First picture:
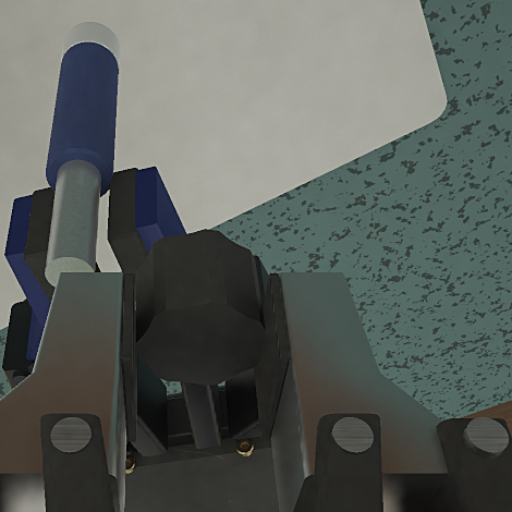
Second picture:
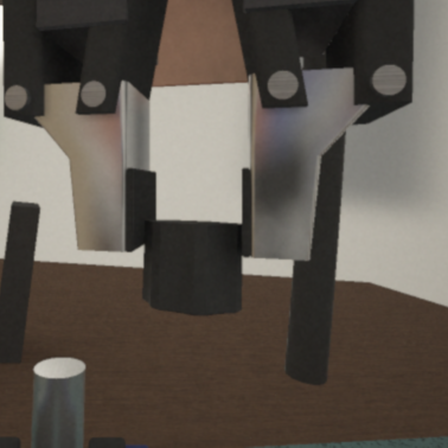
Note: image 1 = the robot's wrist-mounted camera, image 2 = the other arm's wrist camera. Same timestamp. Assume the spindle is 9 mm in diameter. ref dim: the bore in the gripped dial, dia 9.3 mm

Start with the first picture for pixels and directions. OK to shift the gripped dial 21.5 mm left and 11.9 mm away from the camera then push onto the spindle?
Yes. It's already straight, so go ahead.
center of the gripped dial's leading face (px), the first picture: [196, 273]
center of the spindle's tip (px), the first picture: [69, 274]
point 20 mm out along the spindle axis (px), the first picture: [61, 362]
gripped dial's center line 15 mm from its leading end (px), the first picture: [201, 345]
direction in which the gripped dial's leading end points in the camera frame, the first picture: [-0.02, -0.75, 0.66]
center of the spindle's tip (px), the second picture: [60, 367]
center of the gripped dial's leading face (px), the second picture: [192, 303]
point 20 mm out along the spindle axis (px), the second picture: [63, 252]
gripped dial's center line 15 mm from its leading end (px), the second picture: [194, 223]
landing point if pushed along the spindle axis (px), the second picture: [191, 358]
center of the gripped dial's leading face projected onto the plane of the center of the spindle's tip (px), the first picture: [193, 229]
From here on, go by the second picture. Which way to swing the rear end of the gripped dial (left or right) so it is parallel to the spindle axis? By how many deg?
left, 1 degree
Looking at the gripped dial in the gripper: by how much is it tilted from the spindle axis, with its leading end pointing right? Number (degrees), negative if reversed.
-1
